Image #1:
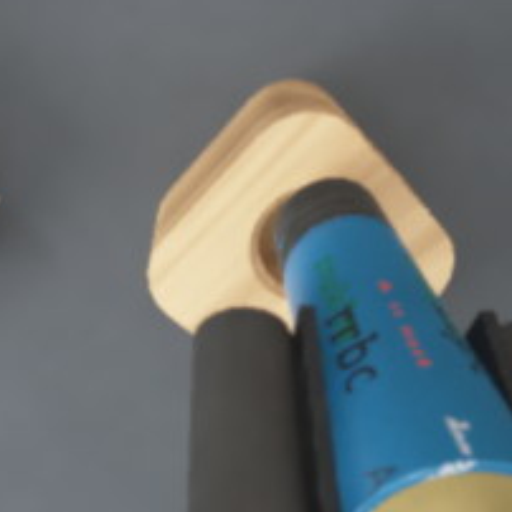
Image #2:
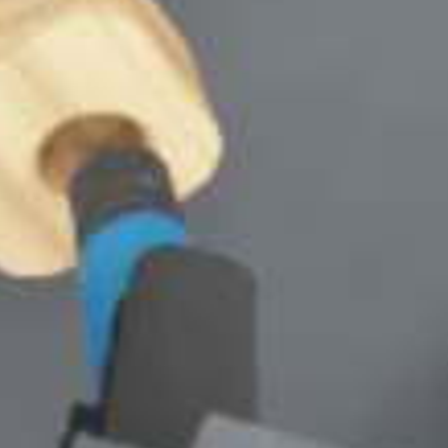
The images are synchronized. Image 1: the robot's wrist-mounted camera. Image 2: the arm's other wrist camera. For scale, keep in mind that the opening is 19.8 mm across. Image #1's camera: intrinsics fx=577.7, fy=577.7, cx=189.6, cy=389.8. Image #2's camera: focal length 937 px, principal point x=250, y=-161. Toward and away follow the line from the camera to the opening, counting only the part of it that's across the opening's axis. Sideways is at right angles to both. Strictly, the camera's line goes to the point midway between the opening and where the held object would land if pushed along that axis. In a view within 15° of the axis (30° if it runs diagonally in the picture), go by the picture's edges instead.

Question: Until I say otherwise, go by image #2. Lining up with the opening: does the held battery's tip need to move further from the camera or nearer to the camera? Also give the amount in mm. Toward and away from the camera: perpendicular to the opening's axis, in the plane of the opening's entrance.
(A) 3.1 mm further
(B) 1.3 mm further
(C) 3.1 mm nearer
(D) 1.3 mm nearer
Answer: C
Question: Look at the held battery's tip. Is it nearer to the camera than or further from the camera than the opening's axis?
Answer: Further
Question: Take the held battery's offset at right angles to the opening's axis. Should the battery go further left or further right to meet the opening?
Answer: left
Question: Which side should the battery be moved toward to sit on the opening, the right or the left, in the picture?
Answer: left
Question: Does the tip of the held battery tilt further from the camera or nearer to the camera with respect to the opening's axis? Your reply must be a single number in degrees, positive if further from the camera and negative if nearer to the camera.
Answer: 0
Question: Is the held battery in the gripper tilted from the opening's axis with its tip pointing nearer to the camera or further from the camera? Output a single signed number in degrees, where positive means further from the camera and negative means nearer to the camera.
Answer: 0
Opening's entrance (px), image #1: x=313, y=247
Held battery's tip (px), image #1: x=326, y=229
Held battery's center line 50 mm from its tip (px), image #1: x=404, y=422
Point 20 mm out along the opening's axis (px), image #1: x=332, y=302
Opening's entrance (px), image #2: x=93, y=164
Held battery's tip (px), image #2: x=120, y=185
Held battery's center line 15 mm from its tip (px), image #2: x=133, y=250
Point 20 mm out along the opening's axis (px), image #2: x=109, y=251
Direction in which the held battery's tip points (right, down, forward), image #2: [-0.27, -0.39, 0.88]
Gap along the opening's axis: 3.3 mm
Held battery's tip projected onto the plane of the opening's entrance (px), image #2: x=117, y=172
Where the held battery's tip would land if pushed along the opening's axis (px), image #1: x=323, y=222
